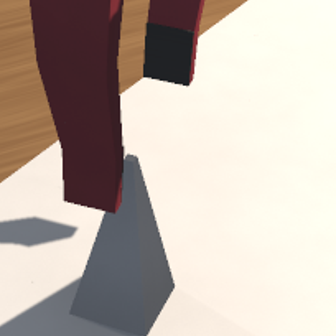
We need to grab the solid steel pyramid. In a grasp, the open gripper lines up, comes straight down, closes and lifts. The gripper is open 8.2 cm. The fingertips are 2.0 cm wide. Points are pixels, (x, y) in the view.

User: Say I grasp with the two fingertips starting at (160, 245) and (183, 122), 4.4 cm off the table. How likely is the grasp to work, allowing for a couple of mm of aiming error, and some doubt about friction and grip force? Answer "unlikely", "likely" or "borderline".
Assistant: borderline
